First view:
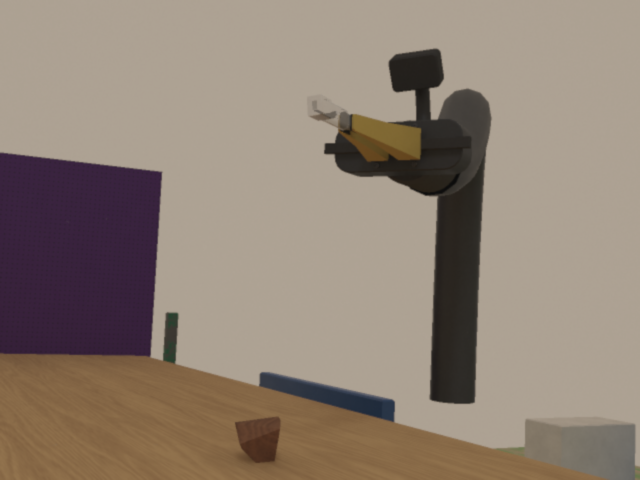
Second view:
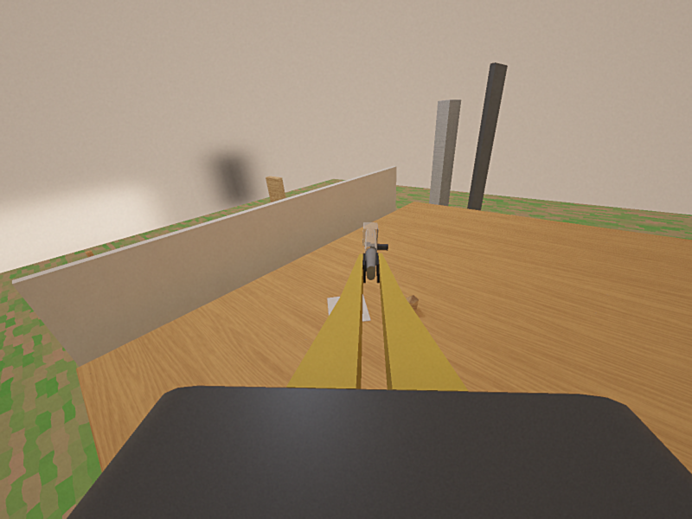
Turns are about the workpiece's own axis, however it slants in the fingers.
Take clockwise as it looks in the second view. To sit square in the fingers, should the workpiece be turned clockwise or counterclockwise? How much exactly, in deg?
5° counterclockwise
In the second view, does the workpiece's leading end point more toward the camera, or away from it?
Away
